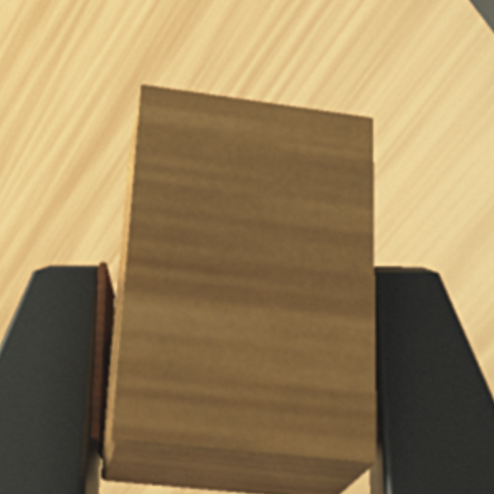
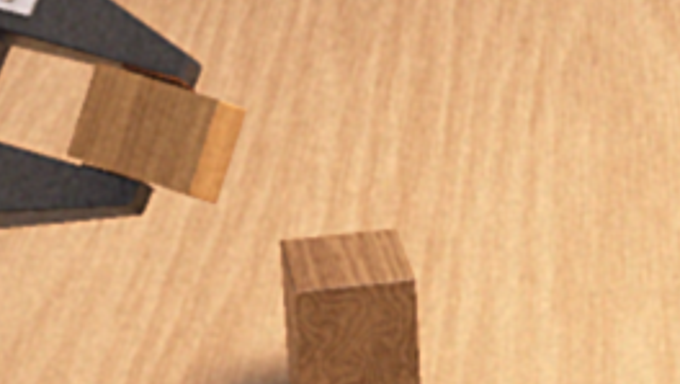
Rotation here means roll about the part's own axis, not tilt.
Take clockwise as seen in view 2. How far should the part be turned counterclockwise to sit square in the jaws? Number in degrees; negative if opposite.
-11

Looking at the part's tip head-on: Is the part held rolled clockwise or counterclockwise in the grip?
counterclockwise

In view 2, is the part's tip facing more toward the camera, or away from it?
toward

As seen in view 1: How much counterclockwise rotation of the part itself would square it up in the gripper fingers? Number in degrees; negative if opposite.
+11

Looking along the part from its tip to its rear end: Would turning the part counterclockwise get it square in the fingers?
no
